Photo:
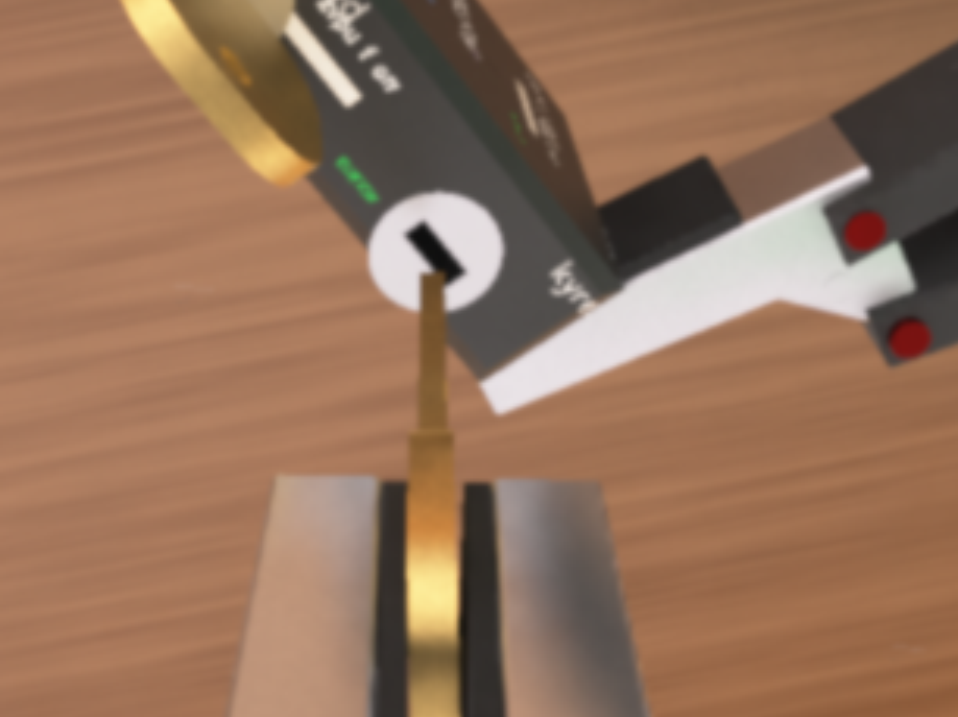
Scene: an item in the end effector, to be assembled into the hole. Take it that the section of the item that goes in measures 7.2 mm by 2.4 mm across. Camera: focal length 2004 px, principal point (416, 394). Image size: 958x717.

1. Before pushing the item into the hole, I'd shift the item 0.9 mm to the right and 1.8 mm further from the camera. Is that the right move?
No. Tilt the item's tail end 5° to the right and 2° nearer to the camera, pivoting on its tip. Roll it 34° anticlockwise, as seen from its tail end. Then make that move, and push it straight in.

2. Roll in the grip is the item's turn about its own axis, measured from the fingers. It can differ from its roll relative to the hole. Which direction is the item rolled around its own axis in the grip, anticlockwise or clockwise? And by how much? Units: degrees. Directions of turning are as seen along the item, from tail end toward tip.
Anticlockwise, 3°

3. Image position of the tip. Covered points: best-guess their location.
(432, 288)

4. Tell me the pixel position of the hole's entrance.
(435, 253)

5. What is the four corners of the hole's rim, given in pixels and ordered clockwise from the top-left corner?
(402, 234), (424, 219), (468, 272), (446, 287)

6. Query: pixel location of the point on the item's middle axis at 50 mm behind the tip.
(435, 647)

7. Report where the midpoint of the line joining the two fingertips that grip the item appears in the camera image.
(434, 556)

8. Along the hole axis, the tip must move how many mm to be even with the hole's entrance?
10.2 mm

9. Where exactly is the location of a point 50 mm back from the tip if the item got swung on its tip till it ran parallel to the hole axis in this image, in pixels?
(490, 616)

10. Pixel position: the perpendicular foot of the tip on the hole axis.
(444, 303)

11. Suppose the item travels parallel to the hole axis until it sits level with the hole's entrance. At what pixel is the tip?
(423, 238)

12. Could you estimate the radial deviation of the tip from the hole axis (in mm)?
2.0 mm

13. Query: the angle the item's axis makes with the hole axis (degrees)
6°
